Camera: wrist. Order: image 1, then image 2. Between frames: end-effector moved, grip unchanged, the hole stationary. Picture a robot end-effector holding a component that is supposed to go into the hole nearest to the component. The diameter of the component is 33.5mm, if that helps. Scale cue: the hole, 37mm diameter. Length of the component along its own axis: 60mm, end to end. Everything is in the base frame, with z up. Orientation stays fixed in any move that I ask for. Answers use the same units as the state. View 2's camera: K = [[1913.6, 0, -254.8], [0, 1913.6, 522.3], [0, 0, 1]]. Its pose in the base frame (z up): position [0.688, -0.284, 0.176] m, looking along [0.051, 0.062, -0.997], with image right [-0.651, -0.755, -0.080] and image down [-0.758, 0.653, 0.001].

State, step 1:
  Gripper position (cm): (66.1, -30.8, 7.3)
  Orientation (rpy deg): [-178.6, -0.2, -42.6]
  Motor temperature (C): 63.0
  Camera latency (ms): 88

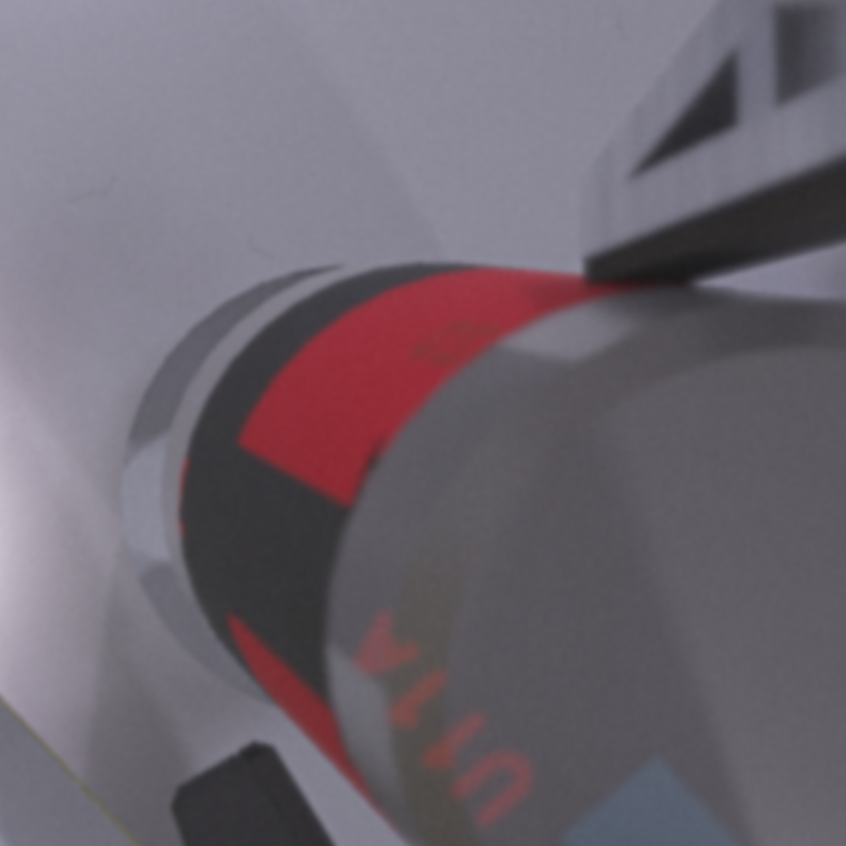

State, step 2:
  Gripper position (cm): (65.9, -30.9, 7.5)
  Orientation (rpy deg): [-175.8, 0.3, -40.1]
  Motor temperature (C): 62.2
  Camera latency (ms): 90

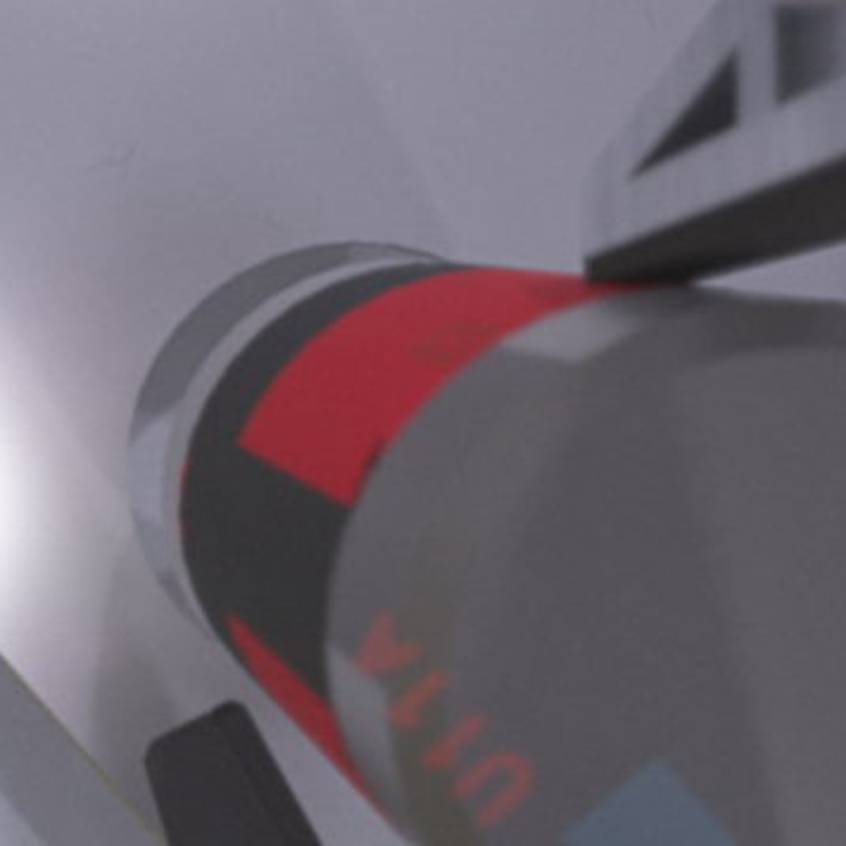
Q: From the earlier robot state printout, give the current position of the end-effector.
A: (65.9, -30.9, 7.5)

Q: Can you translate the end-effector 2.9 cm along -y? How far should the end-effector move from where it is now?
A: (0.0, -2.9, 0.0)
